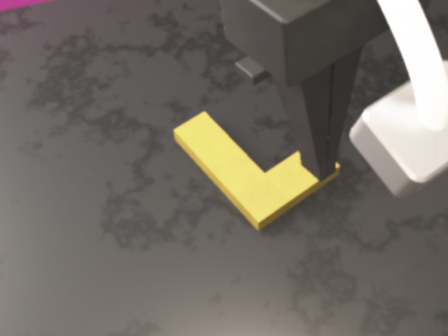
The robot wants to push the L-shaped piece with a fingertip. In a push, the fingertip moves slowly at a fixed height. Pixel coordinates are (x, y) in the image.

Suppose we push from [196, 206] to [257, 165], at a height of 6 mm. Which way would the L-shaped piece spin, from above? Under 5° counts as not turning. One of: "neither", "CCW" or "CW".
neither

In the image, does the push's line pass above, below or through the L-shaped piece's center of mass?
Through it

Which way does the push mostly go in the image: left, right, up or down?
right
